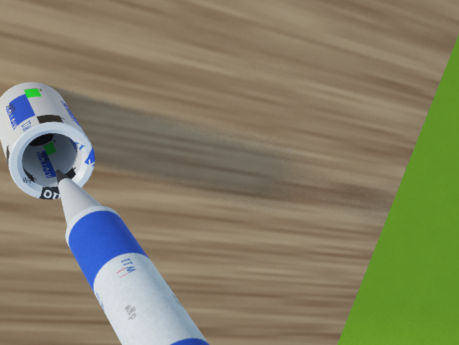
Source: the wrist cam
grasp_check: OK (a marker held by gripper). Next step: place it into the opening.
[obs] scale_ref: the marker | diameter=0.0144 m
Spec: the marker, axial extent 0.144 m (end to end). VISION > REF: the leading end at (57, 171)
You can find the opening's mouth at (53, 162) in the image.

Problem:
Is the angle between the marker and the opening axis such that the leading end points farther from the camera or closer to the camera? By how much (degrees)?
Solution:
6° closer
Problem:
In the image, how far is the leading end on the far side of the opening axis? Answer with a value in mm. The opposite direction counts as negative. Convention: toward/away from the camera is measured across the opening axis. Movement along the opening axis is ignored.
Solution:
0.2
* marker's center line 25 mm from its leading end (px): (83, 213)
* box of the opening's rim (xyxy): [22, 134, 82, 188]
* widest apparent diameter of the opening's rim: 60 px
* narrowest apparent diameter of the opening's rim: 54 px
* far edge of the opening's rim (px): (64, 186)
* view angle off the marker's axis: 30°
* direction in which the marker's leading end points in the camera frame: [-0.50, -0.45, 0.74]
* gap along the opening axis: 7.4 mm
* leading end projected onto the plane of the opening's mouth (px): (53, 162)
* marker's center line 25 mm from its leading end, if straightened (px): (74, 207)
